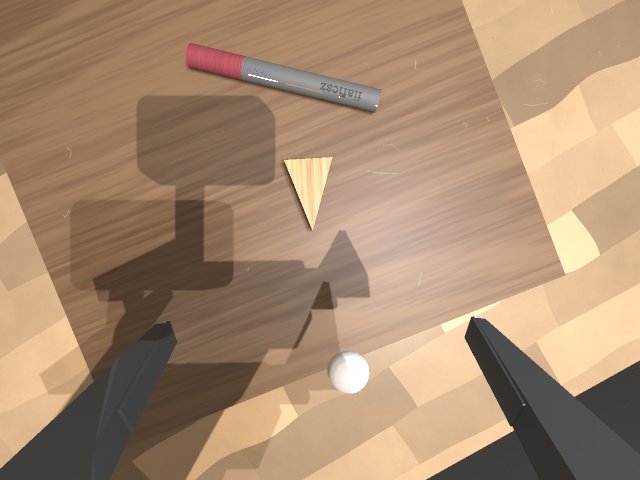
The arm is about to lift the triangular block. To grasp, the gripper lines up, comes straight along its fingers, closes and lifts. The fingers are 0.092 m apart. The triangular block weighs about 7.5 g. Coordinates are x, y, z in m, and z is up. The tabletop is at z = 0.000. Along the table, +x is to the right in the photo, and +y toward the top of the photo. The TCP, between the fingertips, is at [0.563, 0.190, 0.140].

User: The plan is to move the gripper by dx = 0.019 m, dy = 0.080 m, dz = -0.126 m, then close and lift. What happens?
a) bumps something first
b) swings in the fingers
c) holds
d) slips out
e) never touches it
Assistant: d

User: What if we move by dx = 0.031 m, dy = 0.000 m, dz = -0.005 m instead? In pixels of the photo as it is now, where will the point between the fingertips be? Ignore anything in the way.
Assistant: [413, 323]

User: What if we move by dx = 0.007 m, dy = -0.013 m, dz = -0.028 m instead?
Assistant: [336, 339]
